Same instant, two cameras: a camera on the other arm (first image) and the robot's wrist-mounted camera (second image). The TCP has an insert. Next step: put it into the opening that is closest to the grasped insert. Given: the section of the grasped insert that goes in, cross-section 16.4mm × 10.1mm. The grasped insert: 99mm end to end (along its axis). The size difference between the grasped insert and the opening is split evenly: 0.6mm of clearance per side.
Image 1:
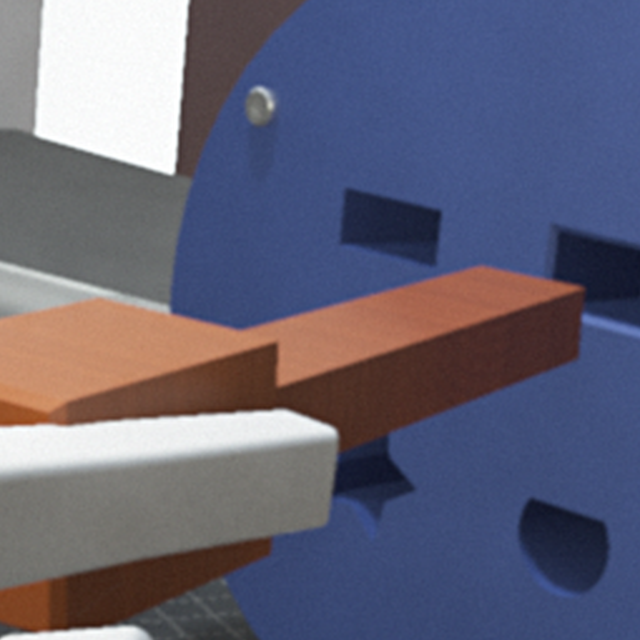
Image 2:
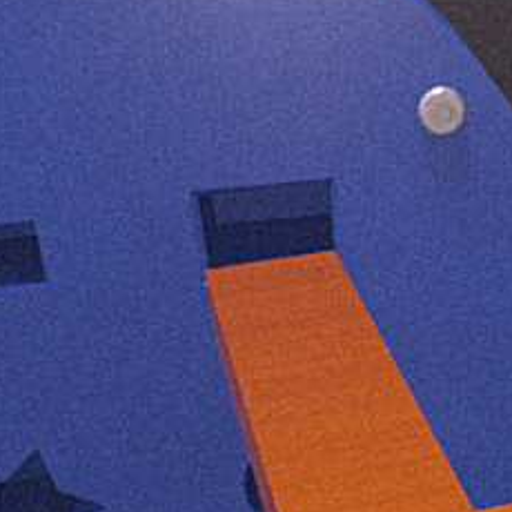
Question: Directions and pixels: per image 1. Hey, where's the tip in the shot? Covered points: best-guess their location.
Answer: [531, 311]
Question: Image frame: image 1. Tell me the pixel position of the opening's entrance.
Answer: [597, 280]
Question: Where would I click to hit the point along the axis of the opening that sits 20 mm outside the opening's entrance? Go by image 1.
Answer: [507, 286]
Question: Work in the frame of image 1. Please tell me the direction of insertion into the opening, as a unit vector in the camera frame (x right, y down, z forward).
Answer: [0.53, -0.10, 0.84]
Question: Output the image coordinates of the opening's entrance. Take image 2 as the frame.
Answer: [268, 232]
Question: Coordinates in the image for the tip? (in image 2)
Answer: [274, 295]
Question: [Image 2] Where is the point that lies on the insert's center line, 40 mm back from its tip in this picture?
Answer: [338, 455]
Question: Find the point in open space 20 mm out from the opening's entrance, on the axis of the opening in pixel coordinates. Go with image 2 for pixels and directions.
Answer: [267, 282]
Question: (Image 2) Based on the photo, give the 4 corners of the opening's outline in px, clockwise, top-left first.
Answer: [196, 197], [328, 185], [337, 265], [209, 277]
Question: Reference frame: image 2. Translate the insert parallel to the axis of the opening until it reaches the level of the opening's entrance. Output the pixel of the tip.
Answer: [274, 258]
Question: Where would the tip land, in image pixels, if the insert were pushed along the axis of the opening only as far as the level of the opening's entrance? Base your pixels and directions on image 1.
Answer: [595, 305]
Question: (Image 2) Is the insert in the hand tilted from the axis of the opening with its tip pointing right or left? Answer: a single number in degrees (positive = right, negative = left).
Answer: -9
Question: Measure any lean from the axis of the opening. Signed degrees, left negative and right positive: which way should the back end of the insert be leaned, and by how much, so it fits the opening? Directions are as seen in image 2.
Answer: -9°
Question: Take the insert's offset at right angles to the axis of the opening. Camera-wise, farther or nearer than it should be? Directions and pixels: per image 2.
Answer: Farther
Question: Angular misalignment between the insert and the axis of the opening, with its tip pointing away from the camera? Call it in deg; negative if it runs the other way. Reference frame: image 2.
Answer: -4
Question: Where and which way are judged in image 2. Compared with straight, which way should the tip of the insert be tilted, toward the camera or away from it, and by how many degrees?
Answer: Away from the camera, 4°
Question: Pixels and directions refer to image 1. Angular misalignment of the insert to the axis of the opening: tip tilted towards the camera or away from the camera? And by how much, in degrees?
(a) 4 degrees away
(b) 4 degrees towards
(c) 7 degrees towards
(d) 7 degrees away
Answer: d
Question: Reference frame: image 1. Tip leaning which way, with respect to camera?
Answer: Away from the camera.
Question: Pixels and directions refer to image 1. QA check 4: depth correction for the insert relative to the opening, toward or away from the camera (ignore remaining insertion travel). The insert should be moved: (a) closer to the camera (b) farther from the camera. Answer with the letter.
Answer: a
